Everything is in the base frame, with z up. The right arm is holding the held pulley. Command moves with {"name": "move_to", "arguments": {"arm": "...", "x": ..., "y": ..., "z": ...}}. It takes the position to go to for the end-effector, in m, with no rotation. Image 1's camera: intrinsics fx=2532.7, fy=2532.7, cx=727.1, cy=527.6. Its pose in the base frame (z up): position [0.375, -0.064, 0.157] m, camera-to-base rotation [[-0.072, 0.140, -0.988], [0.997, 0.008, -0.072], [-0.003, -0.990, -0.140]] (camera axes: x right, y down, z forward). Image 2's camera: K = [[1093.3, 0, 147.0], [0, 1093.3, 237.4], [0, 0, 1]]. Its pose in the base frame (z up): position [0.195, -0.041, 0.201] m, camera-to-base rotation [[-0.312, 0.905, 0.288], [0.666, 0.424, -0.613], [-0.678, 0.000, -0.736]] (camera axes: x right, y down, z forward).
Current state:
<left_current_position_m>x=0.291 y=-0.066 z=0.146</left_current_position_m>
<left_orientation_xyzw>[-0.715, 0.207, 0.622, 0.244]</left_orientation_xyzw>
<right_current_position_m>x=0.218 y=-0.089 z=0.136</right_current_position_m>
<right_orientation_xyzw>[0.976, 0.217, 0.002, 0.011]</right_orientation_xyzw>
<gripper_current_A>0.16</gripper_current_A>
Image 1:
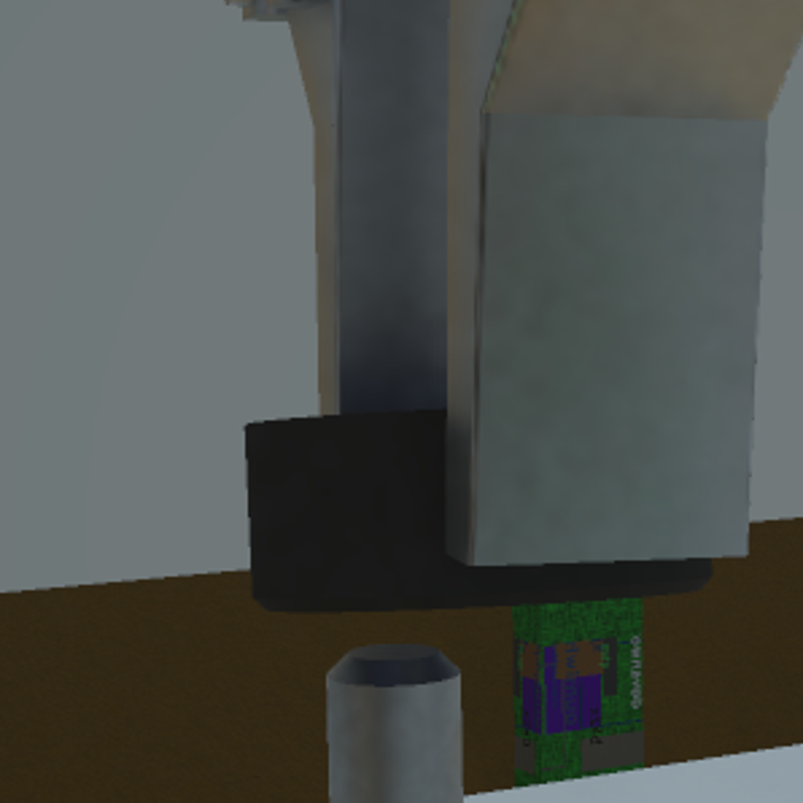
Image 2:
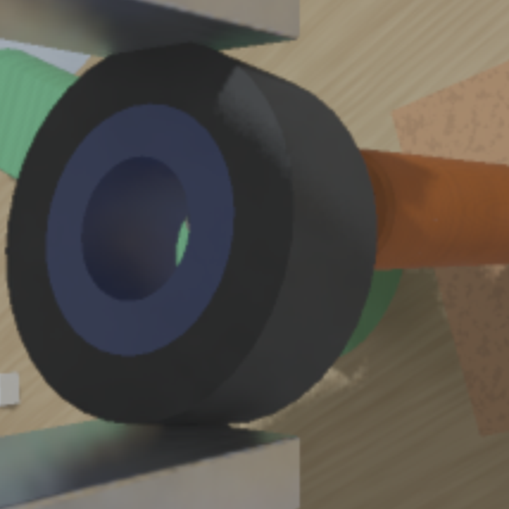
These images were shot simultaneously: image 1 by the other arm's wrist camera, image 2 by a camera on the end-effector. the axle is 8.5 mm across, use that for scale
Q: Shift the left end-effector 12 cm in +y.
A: {"name": "move_to", "arguments": {"arm": "left", "x": 0.291, "y": 0.054, "z": 0.146}}
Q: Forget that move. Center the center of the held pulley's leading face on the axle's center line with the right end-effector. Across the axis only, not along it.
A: {"name": "move_to", "arguments": {"arm": "right", "x": 0.217, "y": -0.095, "z": 0.136}}
